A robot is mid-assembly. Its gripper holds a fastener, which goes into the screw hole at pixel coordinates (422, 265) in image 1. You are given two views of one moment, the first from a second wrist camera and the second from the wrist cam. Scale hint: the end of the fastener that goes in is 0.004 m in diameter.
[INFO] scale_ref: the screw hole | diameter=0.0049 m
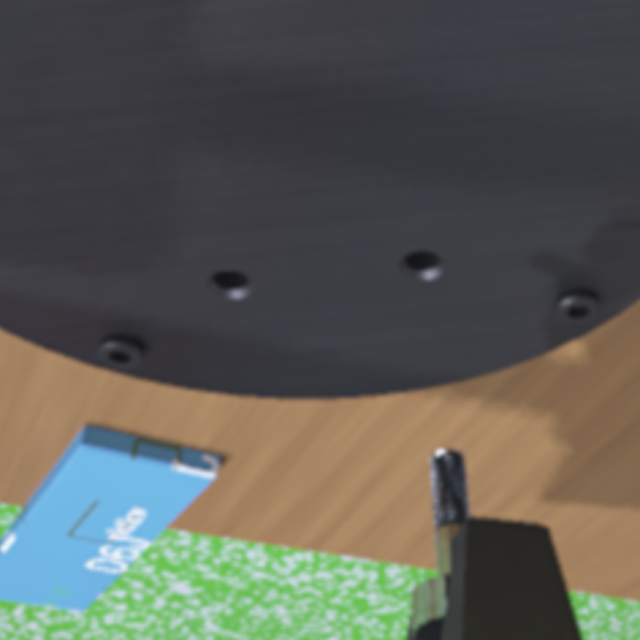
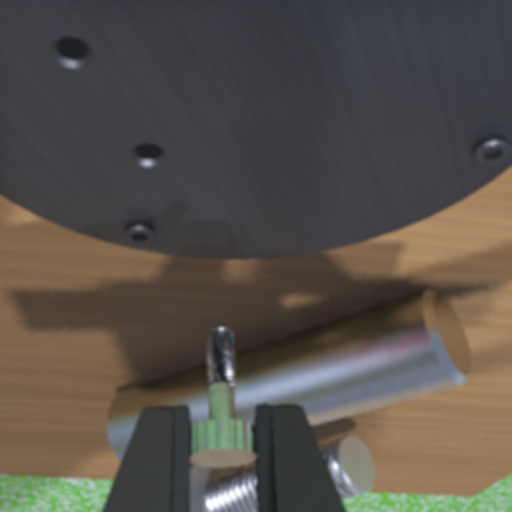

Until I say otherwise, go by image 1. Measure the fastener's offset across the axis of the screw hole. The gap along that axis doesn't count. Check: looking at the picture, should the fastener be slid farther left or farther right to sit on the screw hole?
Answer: Farther left
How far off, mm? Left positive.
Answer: -2 mm
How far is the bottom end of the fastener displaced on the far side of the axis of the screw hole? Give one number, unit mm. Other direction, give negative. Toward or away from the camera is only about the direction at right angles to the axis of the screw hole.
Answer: -13
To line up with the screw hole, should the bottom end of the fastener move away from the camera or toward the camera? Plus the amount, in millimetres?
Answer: 13 mm away
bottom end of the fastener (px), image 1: [447, 456]
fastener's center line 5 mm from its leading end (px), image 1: [450, 499]
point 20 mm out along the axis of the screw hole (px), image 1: [425, 390]
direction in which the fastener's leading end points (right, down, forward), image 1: [-0.10, -0.77, 0.62]
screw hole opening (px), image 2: [148, 155]
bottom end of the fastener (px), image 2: [220, 332]
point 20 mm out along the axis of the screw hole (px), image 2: [142, 247]
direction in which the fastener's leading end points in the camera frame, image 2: [-0.04, -0.82, 0.57]
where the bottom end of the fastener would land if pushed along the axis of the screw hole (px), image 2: [219, 151]
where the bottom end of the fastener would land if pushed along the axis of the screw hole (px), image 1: [439, 205]
